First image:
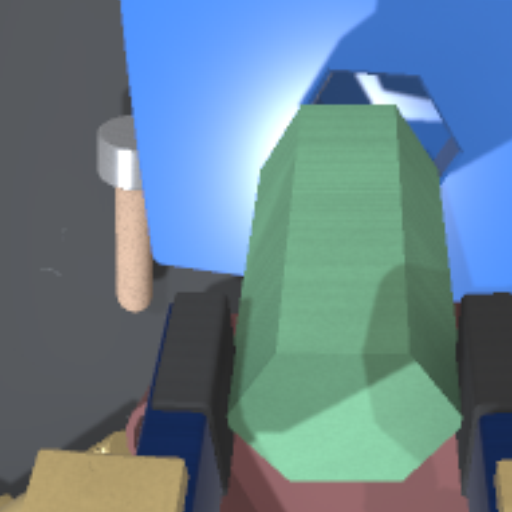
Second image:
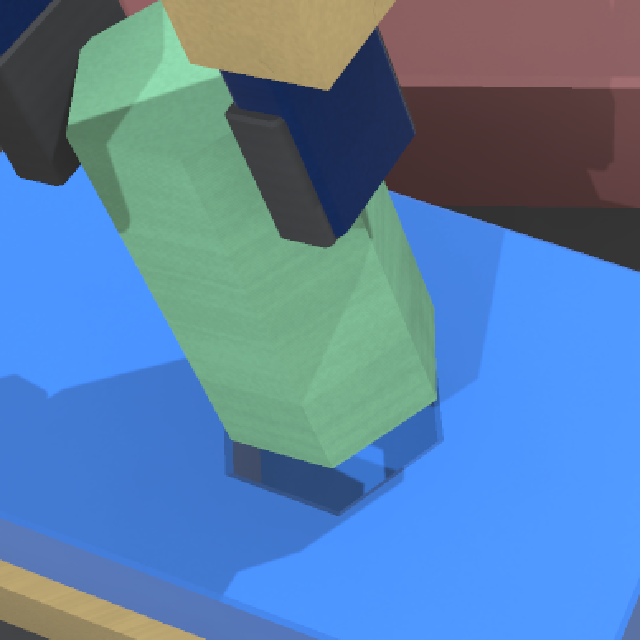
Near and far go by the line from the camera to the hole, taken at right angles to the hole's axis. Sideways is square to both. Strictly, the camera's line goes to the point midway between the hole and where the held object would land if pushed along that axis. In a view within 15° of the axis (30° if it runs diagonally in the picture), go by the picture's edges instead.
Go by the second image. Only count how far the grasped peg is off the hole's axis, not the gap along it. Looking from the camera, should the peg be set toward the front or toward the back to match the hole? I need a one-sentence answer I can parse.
It should be set toward the back.
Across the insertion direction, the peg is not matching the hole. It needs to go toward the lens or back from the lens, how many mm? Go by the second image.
Back from the lens, 1.7 mm.
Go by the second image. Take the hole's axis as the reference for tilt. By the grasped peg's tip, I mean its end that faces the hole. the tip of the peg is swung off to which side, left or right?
right
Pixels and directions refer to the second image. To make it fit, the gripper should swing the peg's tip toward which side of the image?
Left
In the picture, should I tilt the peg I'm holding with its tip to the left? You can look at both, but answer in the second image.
Yes
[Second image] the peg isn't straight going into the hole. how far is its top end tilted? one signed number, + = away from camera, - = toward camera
+15°
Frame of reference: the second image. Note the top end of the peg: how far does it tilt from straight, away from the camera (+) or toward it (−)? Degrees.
15°
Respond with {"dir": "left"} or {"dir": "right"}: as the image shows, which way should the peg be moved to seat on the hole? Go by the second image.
{"dir": "left"}
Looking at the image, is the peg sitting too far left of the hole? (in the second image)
No
